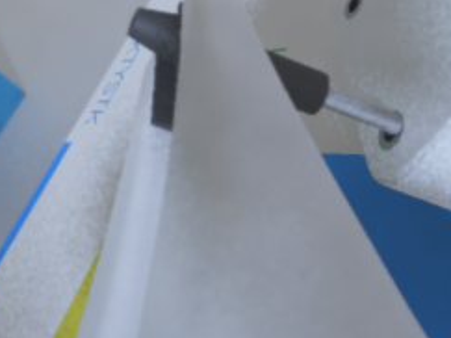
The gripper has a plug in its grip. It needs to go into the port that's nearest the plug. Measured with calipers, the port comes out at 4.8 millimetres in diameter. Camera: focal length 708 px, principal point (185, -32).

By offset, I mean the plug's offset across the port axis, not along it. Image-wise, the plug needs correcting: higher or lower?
Lower
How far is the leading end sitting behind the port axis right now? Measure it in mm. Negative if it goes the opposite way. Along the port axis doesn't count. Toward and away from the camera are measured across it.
-2
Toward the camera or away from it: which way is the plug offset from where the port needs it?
Toward
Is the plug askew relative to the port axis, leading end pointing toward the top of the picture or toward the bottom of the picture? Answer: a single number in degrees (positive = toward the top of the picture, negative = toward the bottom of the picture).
0
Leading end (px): (398, 125)
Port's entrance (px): (390, 130)
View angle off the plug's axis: 58°
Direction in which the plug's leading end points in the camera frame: [0.90, 0.38, 0.21]
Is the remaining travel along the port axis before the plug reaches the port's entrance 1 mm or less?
Yes
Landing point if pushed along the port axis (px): (399, 125)
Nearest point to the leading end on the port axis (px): (390, 130)
